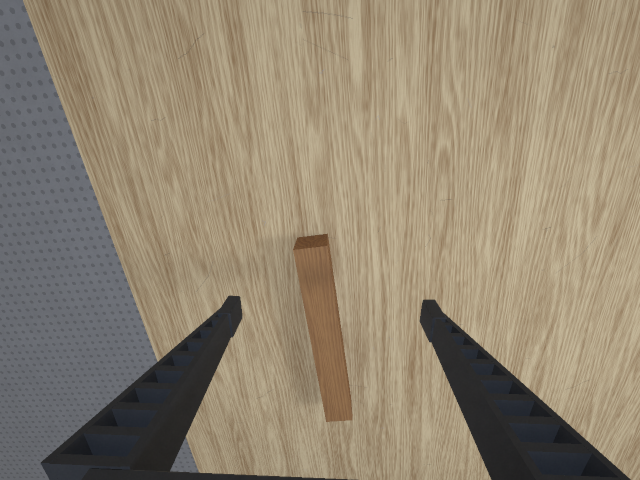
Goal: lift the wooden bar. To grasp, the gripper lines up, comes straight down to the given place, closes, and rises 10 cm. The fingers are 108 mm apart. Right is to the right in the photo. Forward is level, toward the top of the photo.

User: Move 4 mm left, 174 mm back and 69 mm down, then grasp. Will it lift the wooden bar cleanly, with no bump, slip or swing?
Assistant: No
